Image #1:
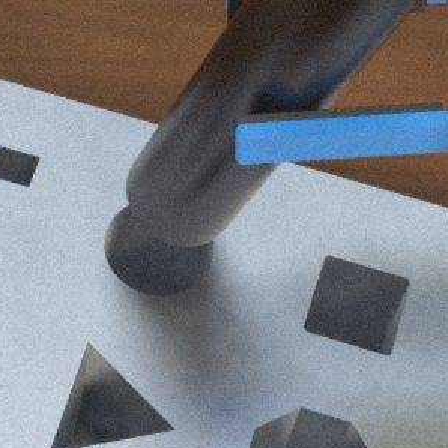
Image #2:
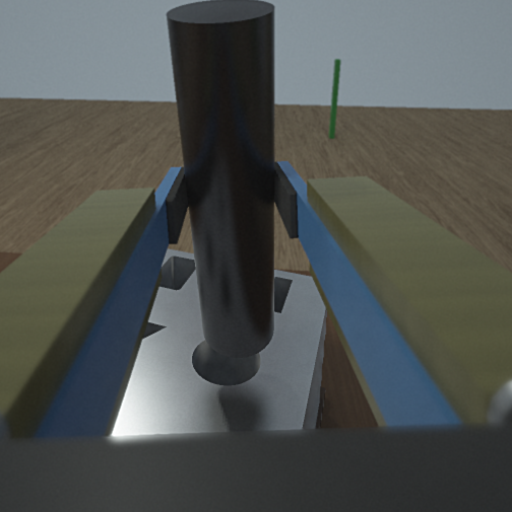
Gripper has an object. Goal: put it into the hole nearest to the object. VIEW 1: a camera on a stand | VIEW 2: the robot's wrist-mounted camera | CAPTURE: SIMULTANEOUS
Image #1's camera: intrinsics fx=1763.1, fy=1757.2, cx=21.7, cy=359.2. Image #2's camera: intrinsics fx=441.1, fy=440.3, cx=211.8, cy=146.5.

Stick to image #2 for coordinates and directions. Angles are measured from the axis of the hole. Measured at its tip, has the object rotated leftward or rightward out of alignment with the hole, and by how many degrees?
Rightward, 3°
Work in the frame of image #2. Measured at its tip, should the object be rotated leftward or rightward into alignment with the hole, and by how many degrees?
Leftward, 3°
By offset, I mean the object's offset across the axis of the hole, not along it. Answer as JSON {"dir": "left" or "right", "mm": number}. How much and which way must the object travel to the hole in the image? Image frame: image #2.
{"dir": "left", "mm": 5}
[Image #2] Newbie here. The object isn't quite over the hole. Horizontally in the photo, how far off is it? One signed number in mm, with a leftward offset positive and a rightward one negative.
-5 mm
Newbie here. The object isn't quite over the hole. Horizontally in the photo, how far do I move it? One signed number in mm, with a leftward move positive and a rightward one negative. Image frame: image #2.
+5 mm
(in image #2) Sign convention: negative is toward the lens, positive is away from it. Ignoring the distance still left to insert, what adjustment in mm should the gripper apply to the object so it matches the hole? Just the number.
4
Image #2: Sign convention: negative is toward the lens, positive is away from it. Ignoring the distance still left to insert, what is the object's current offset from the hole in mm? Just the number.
-4
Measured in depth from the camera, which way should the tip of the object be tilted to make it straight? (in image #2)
Toward the camera
